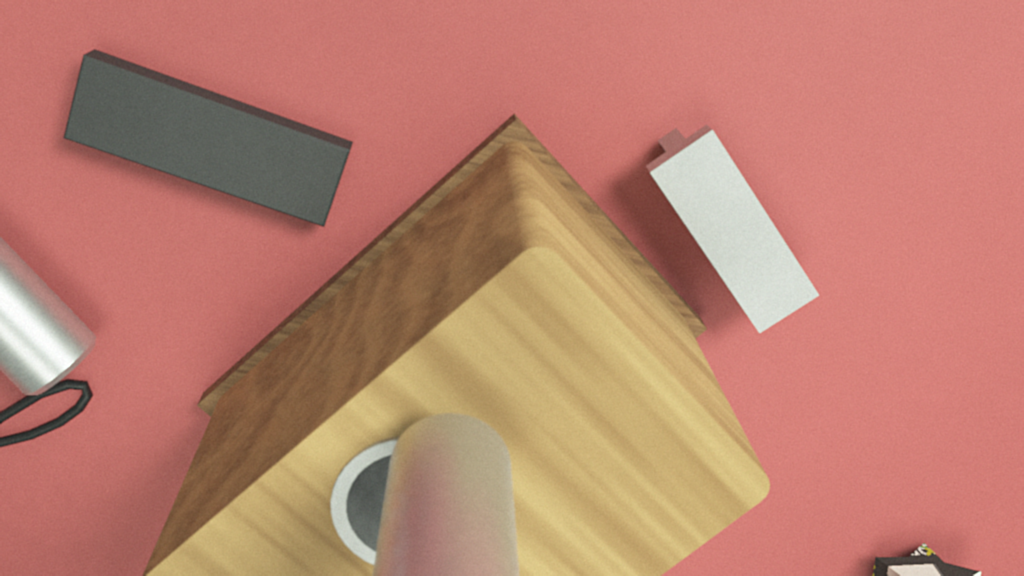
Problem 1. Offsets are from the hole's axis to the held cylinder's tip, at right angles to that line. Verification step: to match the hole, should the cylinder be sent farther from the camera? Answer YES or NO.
YES
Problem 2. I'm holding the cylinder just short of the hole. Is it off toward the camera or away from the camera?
It's off toward the camera.
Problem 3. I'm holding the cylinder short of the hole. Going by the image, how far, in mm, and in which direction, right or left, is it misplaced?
7.2 mm, right
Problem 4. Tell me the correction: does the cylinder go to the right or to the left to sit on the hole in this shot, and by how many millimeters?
To the left, 7.2 millimeters
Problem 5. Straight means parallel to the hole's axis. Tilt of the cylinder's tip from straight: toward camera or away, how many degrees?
Away, 3°
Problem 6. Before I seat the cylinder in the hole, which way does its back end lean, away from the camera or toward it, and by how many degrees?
Toward the camera, by 3 degrees.
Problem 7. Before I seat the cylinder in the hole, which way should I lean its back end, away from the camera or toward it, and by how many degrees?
Away from the camera, by 3 degrees.
